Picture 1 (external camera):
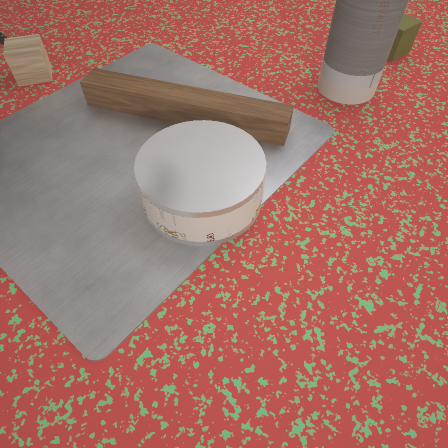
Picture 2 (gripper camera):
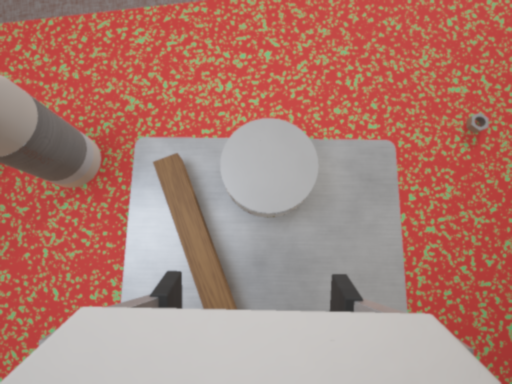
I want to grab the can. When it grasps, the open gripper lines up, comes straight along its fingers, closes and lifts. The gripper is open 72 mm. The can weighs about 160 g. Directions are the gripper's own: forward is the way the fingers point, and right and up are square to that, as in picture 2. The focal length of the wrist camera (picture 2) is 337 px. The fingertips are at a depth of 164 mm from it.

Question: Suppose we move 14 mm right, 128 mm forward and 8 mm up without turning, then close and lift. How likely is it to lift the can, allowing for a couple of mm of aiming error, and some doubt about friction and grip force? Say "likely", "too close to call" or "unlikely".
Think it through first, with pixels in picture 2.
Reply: Open fingertips: (232, 220) and (316, 221)
Their height above the table: 27 mm
Way in: clear.
The fingers overlap it by 6 mm from their tips.
They only catch its edge, so the first finger pushes it aside.
Answer: unlikely

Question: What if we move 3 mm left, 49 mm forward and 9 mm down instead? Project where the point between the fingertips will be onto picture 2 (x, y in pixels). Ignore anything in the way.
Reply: (252, 274)

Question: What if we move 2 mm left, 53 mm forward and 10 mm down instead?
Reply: (253, 274)
